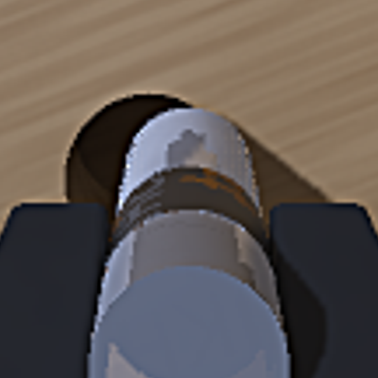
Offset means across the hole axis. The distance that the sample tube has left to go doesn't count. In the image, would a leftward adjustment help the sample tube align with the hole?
Yes

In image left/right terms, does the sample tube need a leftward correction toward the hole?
Yes

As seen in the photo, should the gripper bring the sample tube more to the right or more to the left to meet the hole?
It should bring it more to the left.

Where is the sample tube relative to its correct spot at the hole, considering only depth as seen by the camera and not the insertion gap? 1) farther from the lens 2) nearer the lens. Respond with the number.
2

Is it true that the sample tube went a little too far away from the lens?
No

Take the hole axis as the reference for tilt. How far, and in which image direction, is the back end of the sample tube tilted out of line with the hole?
3° to the left

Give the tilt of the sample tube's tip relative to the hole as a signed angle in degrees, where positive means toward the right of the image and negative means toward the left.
+3°
